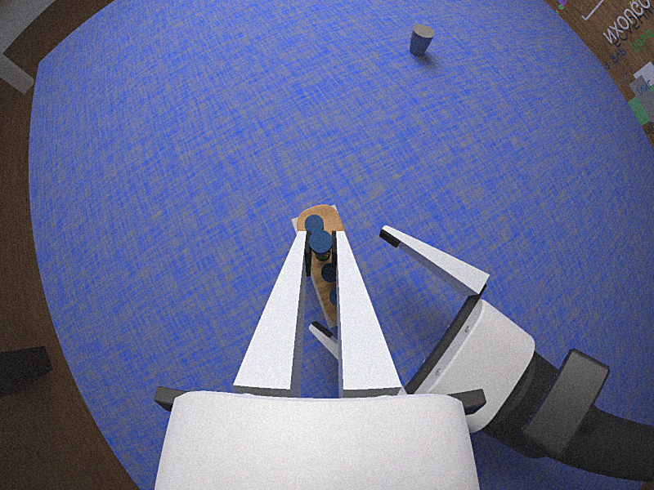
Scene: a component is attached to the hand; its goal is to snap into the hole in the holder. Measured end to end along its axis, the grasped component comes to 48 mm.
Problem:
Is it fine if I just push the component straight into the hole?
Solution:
Yes. It's lined up and straight, so slide it straight in.
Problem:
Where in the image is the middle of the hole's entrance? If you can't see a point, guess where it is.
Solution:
[323, 253]
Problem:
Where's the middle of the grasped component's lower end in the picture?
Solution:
[322, 252]
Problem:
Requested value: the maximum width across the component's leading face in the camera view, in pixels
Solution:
13 px
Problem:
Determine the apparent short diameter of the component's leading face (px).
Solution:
12 px
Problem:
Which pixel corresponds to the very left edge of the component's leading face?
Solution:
[316, 252]
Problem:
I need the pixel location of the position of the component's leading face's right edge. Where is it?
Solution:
[328, 252]
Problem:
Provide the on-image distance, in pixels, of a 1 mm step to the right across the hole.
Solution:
1.6
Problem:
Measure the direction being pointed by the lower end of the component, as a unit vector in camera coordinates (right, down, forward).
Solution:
[0.00, 0.14, 0.99]
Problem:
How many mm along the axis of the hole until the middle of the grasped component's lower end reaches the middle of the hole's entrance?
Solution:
Can't tell exactly from nearly end-on: probably 0 to 14 mm. A side view would help.
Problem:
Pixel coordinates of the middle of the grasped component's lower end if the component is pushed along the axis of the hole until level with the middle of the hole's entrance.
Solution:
[322, 253]
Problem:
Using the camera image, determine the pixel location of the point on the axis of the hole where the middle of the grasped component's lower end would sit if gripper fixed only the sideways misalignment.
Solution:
[323, 252]
